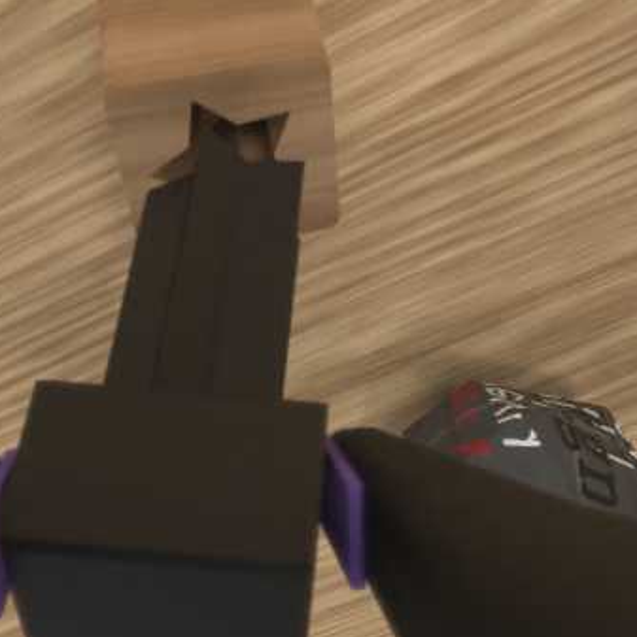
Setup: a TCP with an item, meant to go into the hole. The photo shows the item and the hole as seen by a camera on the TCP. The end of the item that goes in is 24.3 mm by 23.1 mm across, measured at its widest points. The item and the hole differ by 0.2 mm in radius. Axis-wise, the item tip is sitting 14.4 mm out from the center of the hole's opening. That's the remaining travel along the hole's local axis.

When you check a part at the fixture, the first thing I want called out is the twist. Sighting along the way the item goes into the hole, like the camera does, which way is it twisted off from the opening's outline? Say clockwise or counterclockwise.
clockwise
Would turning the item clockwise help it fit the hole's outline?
No.
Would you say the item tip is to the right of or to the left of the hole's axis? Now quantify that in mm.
0 mm
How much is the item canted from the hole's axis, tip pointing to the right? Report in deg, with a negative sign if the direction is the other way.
12
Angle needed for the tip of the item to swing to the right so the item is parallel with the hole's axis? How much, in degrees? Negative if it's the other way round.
-12
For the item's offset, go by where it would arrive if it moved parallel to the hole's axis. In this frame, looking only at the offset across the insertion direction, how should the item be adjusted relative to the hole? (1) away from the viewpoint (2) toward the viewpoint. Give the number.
1
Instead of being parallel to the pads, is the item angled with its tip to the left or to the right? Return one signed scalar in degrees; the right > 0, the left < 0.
11
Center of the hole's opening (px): (228, 163)
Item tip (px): (233, 196)
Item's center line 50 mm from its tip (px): (188, 464)
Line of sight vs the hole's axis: 37 degrees
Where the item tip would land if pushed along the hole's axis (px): (224, 138)
